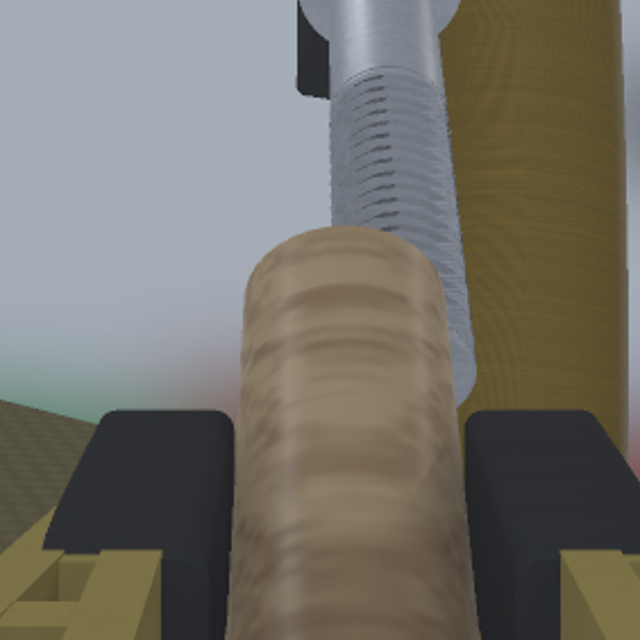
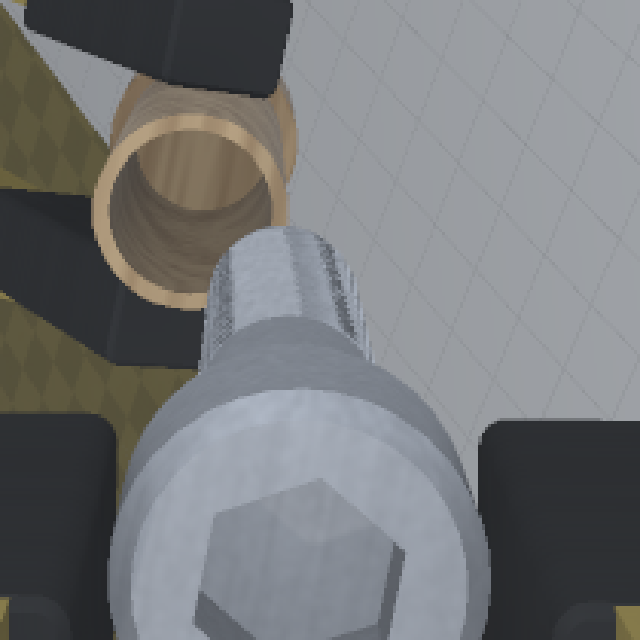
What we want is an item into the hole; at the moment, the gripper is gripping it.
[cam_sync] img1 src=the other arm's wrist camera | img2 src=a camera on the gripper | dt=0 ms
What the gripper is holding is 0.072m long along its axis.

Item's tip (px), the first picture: x=406, y=377
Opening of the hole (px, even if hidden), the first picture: x=344, y=304
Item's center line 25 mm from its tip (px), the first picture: x=393, y=186
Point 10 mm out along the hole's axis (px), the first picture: x=342, y=222
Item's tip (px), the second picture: x=282, y=296
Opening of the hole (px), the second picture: x=190, y=211
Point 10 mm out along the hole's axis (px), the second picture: x=186, y=232
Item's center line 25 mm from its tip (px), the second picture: x=286, y=366
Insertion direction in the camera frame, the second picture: [0.01, -0.02, 1.00]
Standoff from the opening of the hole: 0.8 mm
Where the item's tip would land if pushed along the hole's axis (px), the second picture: x=282, y=294
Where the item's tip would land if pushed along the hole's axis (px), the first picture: x=406, y=384

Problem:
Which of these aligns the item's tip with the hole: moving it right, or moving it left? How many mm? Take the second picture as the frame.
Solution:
7.4 mm left

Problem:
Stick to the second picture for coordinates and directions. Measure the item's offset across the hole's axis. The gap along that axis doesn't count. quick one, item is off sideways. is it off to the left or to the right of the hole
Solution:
to the right

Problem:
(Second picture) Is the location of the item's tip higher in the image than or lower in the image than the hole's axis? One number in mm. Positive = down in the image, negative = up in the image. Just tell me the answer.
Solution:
6.7

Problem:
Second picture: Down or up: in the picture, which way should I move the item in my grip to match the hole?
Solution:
up
